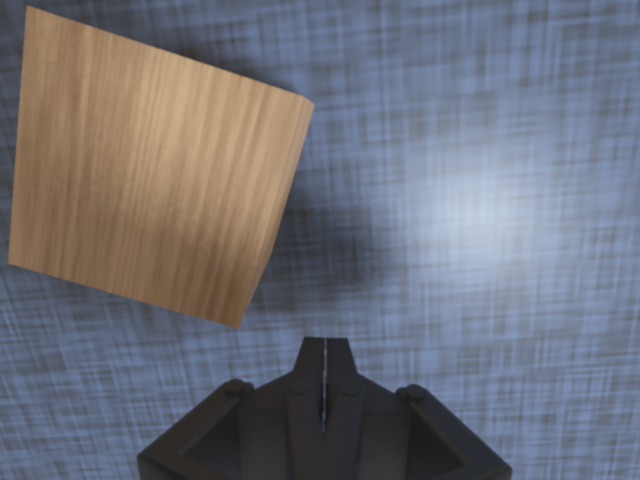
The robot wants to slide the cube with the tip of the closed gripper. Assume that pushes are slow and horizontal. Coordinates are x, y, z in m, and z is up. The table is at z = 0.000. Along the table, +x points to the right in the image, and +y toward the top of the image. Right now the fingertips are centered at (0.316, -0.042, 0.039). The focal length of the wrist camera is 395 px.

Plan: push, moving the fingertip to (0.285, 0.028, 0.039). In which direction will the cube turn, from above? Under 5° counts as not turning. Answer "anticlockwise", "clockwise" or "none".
anticlockwise

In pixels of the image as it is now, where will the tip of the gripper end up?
(209, 135)

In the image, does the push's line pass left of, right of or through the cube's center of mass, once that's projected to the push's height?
Right of it
